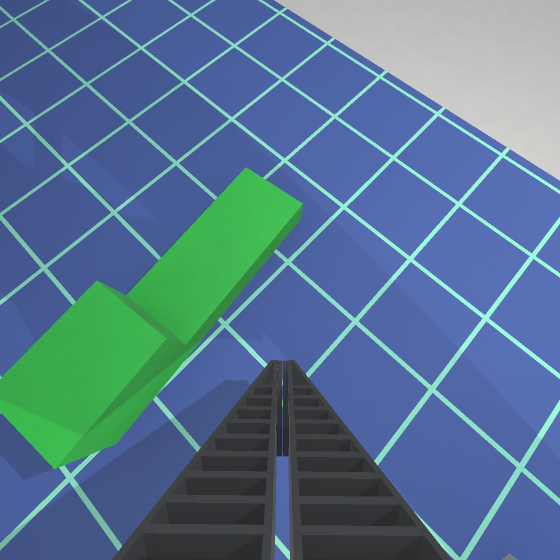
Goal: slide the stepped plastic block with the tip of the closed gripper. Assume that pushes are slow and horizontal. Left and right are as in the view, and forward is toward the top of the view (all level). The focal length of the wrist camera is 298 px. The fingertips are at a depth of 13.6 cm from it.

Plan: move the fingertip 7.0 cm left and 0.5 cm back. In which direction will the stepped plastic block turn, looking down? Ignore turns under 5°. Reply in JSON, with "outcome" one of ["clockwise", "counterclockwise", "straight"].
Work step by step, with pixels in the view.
The push goes from (282, 372) to (128, 384).
In the view, it goes mostly left.
The center of mass is at (158, 316). Projected to the push's height, it's at (150, 312).
The push's line passes below the center of mass.
Pushing left, below the center of mass, turns it clockwise.
Answer: {"outcome": "clockwise"}

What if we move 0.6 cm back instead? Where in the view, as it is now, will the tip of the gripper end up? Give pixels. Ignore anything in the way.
(282, 385)
